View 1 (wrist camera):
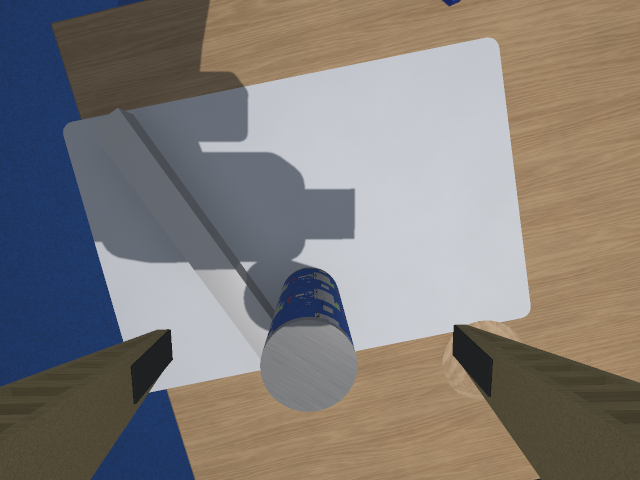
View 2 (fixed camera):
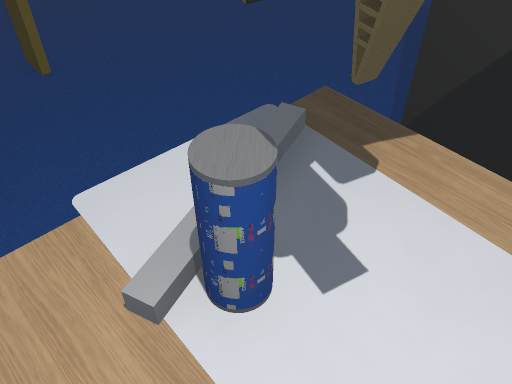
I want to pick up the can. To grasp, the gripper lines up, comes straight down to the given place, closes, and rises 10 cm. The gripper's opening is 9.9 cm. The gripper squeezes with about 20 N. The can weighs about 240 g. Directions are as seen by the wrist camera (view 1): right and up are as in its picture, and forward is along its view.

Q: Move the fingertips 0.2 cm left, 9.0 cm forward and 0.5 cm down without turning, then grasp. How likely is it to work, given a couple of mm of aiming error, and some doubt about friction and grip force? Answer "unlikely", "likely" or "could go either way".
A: could go either way
